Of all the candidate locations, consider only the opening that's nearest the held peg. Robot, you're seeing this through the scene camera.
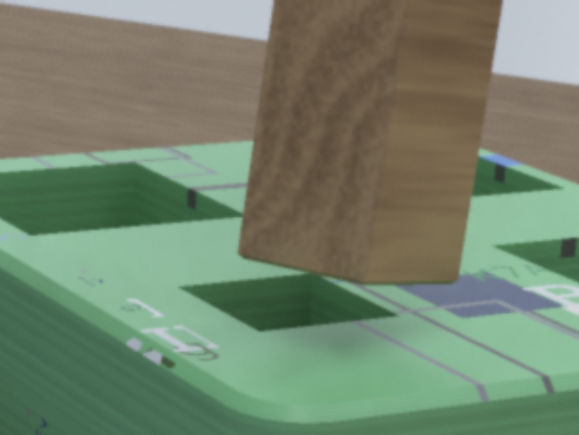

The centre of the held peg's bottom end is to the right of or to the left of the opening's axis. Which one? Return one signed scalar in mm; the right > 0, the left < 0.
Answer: 8.0
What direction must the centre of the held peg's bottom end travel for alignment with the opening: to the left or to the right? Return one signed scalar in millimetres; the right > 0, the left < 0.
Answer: -8.0
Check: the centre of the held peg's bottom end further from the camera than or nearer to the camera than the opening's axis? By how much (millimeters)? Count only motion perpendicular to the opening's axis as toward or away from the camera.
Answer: Nearer, 14.5 mm
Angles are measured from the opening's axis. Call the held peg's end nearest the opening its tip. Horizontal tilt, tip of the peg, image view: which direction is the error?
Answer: Left
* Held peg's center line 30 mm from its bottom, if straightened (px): (365,51)
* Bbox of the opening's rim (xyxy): [177, 272, 400, 331]
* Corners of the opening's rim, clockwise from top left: (177,286), (313,272), (400,316), (259,331)
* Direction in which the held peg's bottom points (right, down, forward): [-0.13, 0.97, 0.19]
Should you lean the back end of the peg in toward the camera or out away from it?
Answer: toward
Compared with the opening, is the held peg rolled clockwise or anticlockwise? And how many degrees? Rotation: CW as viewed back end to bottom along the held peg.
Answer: Anticlockwise, 20°
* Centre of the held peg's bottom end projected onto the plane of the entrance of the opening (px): (342,334)
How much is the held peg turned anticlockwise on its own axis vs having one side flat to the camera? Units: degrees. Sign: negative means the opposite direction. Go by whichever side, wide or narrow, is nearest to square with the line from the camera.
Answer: -35
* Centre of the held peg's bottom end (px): (347,271)
